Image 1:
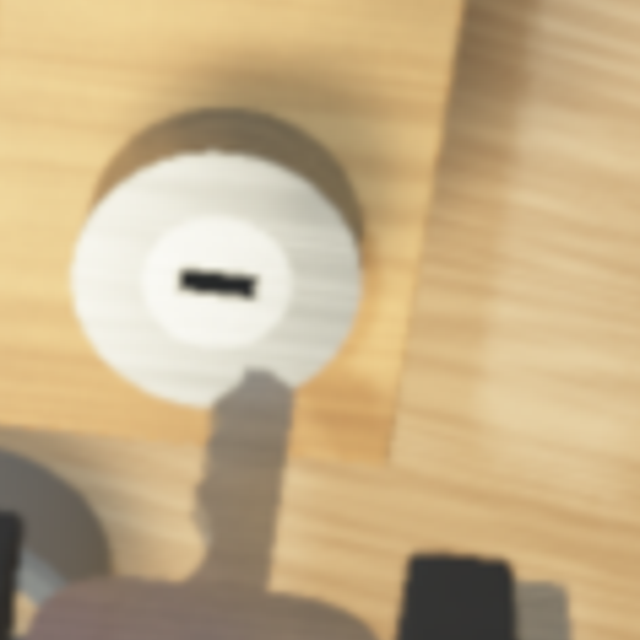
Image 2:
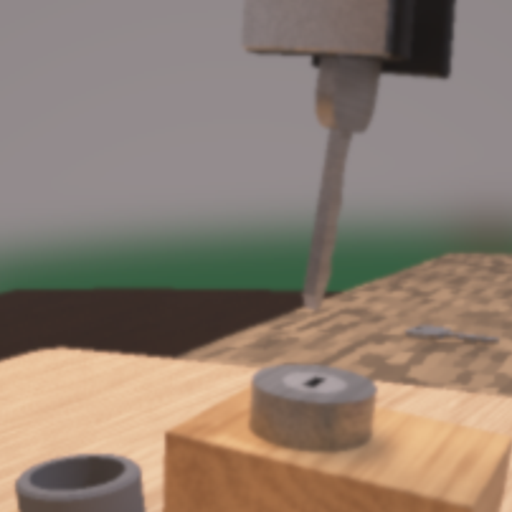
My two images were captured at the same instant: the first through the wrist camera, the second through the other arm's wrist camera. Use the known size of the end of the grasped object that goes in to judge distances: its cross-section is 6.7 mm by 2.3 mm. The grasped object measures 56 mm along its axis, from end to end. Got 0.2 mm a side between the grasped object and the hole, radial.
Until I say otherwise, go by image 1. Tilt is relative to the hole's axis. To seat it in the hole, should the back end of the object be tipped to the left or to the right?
right

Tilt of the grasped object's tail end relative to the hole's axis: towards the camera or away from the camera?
towards

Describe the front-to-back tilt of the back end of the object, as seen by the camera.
Leaning toward the camera
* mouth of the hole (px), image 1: x=217, y=283
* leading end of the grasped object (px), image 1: x=255, y=381
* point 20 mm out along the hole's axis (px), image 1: x=199, y=405
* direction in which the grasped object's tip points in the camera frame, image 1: [-0.02, -0.25, 0.97]
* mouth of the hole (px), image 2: x=314, y=382
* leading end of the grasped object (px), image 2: x=313, y=308
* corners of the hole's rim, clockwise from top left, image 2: x=301, y=385, x=315, y=376, x=327, y=379, x=314, y=388
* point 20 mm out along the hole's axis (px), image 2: x=323, y=282
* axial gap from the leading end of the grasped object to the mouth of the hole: 15.5 mm
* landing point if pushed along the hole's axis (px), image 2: x=306, y=387
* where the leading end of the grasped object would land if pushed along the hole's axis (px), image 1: x=265, y=288
